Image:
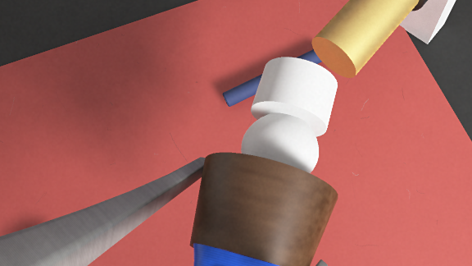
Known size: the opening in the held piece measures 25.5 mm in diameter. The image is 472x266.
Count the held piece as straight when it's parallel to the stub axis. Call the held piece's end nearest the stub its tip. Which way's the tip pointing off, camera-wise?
Away from the camera.

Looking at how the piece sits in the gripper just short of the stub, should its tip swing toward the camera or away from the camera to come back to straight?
Its tip should swing 10° toward the camera.

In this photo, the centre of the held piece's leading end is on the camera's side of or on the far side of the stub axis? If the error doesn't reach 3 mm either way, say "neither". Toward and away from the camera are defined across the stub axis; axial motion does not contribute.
Camera's side

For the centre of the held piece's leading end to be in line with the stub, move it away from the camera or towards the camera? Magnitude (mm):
Away, 3.8 mm

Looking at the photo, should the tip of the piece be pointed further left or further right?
It should be pointed further right.

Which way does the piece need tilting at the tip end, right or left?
Right

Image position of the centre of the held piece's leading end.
(301, 77)

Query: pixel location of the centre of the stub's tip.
(333, 57)

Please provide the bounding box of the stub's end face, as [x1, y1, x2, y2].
[312, 36, 356, 78]

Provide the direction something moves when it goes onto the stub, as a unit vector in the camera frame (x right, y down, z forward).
[0.64, -0.70, 0.33]

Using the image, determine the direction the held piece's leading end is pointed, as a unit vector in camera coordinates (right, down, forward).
[0.25, -0.85, 0.46]

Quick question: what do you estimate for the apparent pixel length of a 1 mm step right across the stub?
2.2

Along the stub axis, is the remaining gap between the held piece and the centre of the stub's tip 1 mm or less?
No

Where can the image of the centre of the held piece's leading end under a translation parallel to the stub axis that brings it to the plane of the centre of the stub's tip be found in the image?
(327, 48)
